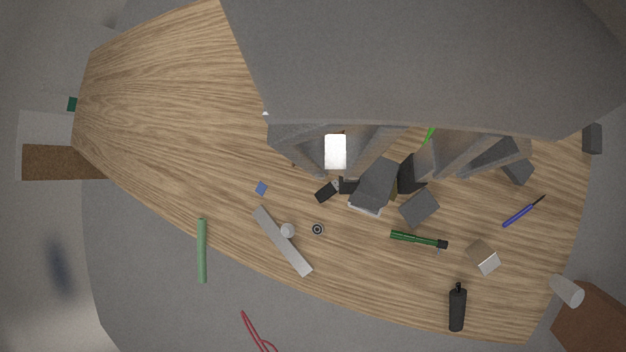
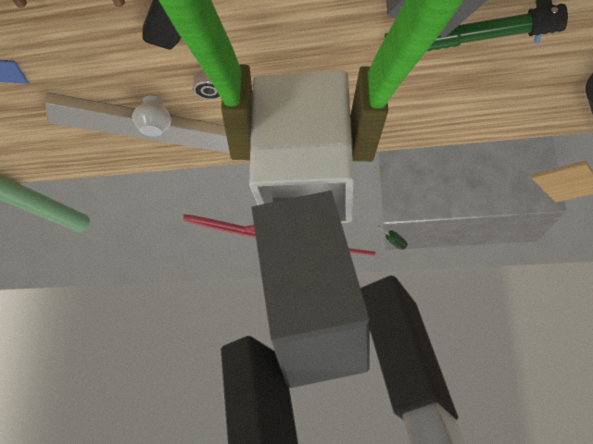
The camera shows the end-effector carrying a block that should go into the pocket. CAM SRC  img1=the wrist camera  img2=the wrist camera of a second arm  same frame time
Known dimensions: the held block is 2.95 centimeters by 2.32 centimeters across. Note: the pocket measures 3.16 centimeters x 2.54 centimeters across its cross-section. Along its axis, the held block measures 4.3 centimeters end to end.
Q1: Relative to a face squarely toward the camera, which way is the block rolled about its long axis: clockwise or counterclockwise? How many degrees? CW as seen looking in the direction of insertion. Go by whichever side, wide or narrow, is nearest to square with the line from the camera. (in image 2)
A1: 1° clockwise

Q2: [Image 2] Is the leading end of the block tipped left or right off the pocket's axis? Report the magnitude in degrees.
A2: 10° left

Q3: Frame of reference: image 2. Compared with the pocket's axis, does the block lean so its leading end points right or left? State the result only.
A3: Left

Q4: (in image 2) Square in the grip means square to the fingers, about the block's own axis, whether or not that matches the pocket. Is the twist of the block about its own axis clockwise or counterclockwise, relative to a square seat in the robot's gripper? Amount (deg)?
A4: 22° clockwise

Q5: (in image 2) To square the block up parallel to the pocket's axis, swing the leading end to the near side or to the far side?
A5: Near side

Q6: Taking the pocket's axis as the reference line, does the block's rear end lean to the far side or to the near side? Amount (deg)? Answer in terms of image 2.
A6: 19° to the near side

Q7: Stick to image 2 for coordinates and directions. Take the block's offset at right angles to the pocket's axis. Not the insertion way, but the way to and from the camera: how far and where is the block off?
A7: 2 mm too close to the camera

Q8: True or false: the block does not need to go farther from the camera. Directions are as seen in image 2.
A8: False

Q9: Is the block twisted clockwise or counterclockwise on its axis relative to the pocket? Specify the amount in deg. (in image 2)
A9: 1° clockwise
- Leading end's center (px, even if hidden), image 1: (366, 190)
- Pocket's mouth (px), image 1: (370, 192)
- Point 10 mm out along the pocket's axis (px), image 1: (368, 193)
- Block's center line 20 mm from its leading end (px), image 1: (371, 184)
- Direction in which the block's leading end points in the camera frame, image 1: [0.04, 0.24, 0.97]
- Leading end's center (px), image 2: (296, 227)
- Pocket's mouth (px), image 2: (305, 205)
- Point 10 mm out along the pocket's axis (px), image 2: (305, 235)
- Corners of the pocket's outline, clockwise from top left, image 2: (257, 186), (345, 182), (345, 221), (272, 223)
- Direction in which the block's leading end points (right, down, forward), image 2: [-0.17, -0.76, 0.63]
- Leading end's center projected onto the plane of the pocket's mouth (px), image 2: (296, 203)
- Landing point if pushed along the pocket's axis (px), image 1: (367, 189)
